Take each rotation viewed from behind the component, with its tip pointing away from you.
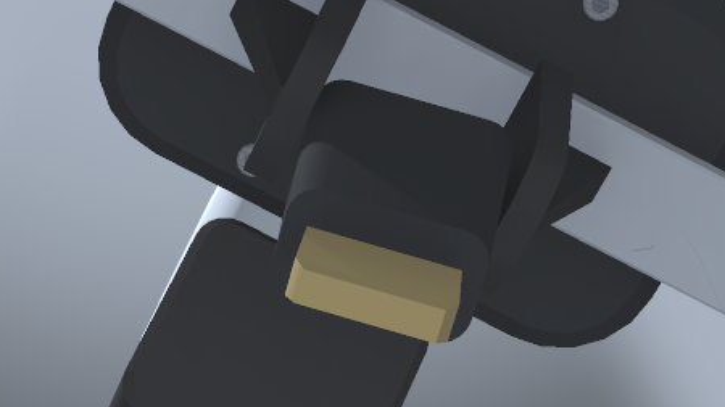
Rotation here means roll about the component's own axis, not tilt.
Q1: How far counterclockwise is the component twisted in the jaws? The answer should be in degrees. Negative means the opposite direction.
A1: -12
